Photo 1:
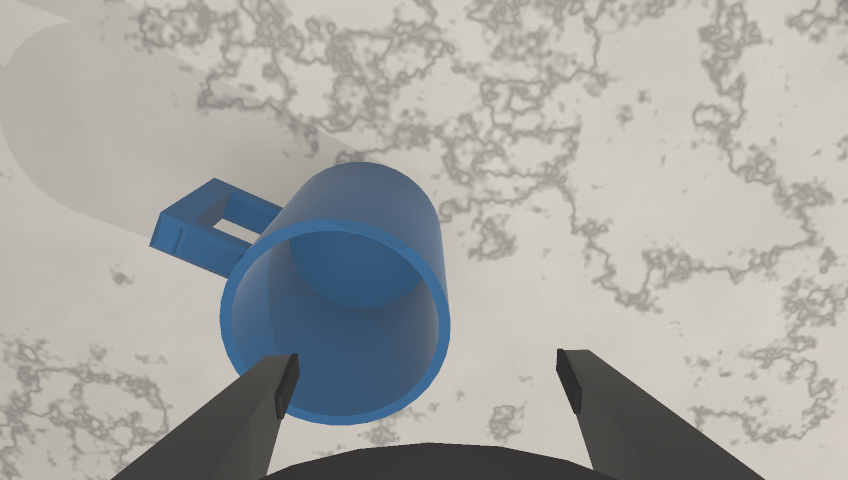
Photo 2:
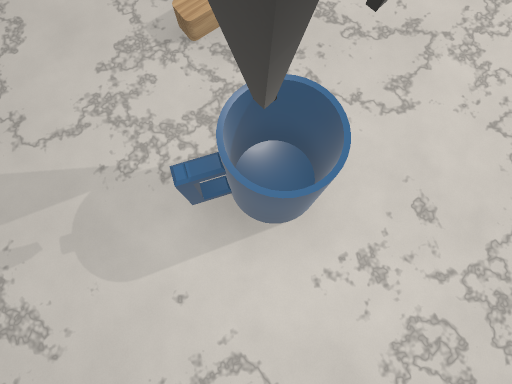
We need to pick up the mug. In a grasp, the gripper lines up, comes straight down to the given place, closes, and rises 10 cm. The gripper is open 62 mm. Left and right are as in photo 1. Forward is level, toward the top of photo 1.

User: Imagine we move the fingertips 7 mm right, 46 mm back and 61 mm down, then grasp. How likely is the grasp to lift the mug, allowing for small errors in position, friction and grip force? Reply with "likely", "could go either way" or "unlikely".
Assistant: unlikely

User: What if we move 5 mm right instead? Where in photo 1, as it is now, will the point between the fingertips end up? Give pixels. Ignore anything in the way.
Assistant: (449, 361)

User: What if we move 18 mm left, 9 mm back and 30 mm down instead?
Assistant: (364, 334)
